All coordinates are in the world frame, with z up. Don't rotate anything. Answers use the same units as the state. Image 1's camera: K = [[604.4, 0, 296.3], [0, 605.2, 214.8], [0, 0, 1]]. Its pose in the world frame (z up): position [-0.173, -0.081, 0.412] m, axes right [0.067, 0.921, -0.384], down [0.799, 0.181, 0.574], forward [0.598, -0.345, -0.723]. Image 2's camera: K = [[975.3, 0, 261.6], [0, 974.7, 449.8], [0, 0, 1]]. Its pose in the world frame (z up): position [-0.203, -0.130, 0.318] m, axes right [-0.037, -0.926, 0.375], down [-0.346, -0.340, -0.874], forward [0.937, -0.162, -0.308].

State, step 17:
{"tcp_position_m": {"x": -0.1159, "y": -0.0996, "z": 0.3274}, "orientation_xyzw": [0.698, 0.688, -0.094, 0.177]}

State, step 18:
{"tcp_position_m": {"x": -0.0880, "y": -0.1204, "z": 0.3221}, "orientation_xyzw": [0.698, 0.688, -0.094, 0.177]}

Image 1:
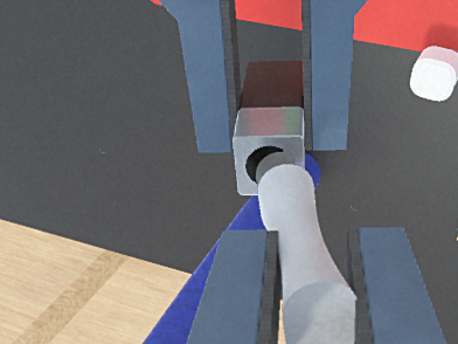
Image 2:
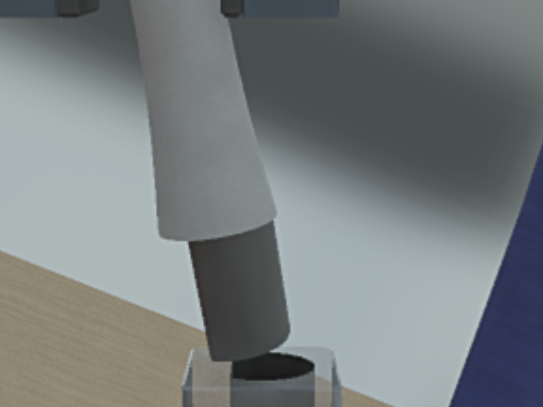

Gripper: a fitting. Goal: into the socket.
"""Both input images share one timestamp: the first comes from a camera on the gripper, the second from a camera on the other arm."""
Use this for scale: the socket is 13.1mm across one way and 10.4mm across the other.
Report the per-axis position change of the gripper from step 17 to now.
{"x": 0.0279, "y": -0.0208, "z": -0.0053}
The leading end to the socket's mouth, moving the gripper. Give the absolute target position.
{"x": -0.0882, "y": -0.1240, "z": 0.3204}
